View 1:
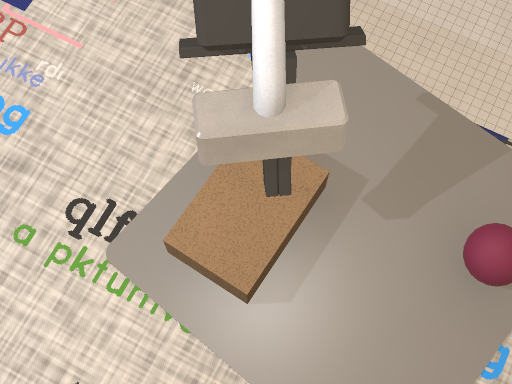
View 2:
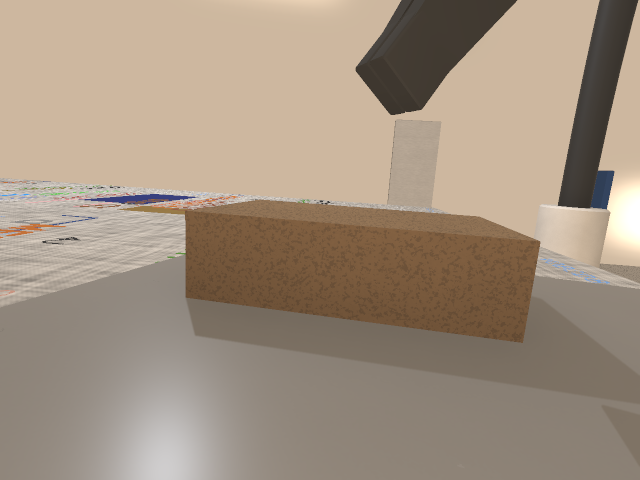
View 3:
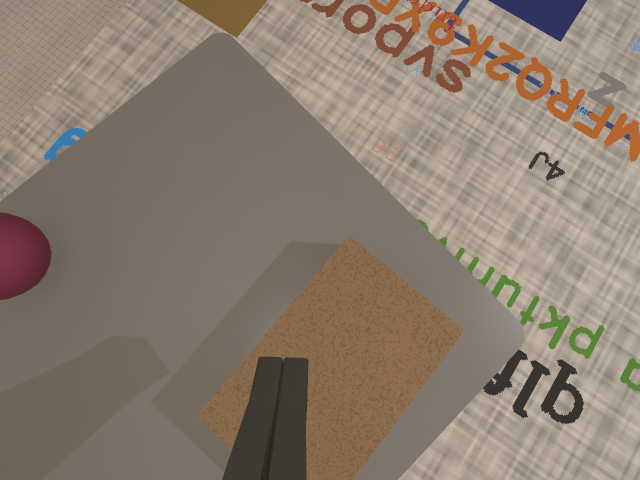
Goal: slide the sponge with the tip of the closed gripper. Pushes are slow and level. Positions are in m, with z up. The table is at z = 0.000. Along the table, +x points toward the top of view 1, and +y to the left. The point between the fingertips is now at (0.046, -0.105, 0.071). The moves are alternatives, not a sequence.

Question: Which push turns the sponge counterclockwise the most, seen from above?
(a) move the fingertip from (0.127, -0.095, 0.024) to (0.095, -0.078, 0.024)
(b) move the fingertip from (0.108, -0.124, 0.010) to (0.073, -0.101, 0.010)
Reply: (a)
